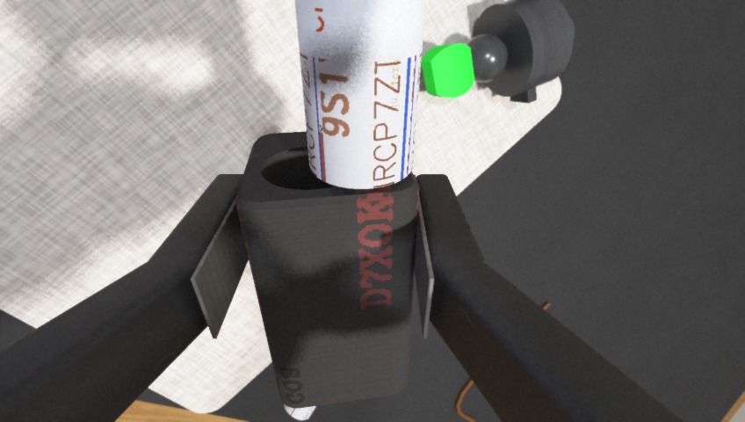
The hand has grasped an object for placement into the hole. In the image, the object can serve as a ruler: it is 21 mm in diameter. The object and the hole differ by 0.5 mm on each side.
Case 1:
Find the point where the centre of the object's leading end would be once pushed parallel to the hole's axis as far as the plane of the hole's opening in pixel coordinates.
(361, 168)

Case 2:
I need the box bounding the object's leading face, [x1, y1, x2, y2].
[310, 142, 412, 190]

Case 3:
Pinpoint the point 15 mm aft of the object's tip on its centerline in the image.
(361, 90)

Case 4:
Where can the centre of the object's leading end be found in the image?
(361, 164)

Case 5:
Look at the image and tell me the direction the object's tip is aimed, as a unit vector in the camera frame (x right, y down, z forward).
[-0.01, 0.83, 0.56]

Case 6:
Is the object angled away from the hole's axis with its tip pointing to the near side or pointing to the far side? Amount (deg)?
3° to the far side

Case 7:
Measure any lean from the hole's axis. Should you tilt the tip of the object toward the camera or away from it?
toward

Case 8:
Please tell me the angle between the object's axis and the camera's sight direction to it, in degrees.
63

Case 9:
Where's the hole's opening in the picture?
(314, 164)

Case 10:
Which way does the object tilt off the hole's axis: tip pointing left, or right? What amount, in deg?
1° left

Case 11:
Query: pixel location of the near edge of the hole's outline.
(312, 189)

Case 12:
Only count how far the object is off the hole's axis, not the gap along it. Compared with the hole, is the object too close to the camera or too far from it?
Too close

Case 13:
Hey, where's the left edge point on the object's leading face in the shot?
(309, 165)
